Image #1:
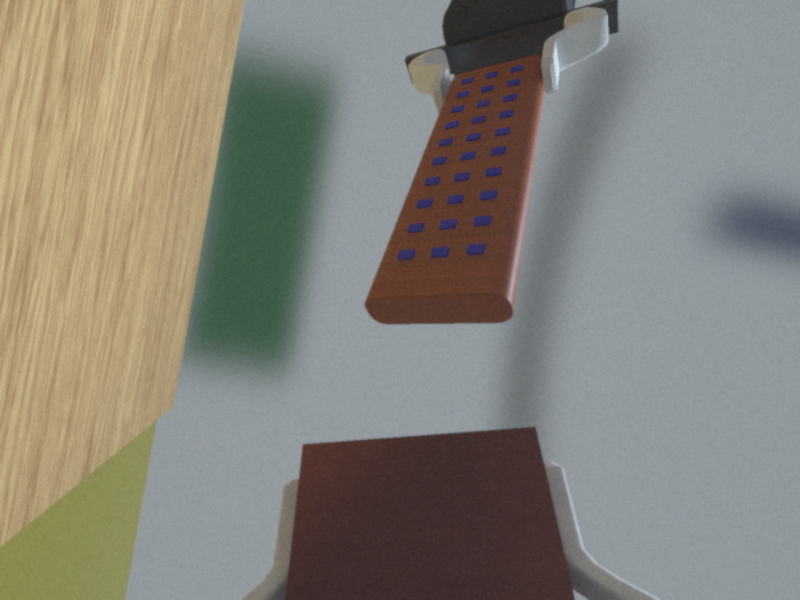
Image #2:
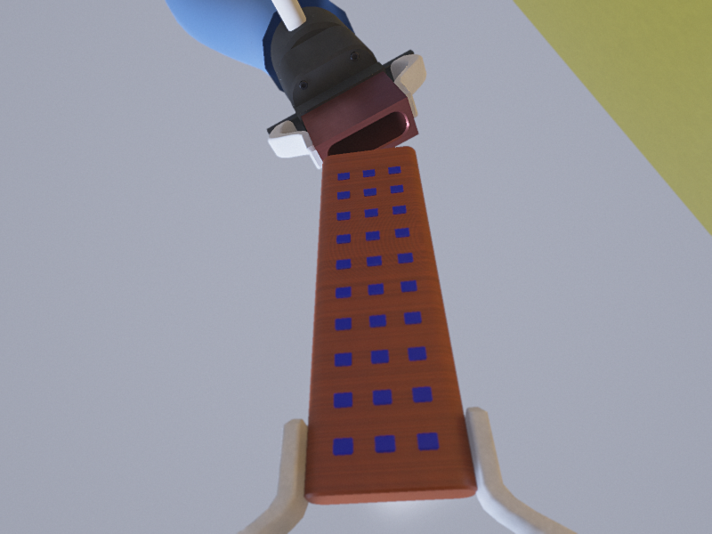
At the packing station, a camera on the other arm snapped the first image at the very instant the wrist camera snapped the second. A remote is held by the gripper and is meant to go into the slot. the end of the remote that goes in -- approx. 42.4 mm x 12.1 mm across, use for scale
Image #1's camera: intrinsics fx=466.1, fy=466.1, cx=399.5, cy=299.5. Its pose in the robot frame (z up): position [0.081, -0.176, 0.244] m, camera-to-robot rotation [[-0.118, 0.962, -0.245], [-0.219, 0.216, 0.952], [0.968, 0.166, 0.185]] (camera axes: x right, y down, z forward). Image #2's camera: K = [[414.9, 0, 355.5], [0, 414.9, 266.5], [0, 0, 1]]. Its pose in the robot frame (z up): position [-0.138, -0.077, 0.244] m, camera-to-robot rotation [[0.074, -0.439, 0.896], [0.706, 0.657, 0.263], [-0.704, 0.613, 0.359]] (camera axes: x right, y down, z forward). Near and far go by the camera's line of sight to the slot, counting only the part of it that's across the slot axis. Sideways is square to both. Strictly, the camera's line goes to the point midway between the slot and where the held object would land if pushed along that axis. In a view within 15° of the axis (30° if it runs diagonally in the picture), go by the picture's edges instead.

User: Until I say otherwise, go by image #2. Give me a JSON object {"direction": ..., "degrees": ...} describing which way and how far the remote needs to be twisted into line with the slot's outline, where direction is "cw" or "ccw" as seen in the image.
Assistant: {"direction": "ccw", "degrees": 14}

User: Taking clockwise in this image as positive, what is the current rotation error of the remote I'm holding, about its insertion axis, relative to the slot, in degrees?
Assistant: +14°

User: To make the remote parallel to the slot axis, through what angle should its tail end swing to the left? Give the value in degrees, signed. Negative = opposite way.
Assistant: -16

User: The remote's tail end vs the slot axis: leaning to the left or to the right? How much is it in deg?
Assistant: 16° left

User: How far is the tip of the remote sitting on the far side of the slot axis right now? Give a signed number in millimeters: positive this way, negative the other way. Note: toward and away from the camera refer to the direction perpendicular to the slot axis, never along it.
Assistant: -13.0

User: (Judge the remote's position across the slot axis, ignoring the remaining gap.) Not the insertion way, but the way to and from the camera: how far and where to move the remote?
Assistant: 13.0 mm farther from the camera
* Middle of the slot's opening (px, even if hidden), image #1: (421, 455)
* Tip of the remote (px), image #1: (434, 311)
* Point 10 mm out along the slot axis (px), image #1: (419, 417)
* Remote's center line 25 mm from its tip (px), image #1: (451, 248)
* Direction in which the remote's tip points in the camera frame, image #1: [-0.25, 0.76, -0.60]
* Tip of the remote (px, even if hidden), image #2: (369, 161)
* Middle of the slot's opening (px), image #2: (368, 140)
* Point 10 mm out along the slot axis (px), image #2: (374, 149)
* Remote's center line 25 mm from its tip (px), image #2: (371, 197)
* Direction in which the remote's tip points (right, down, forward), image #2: [-0.02, -0.77, 0.64]
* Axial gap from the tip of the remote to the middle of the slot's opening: 34.9 mm
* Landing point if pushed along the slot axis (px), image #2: (348, 127)
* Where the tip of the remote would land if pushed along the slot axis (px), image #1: (445, 431)

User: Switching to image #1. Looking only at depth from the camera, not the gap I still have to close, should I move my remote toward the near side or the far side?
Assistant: Toward the far side.
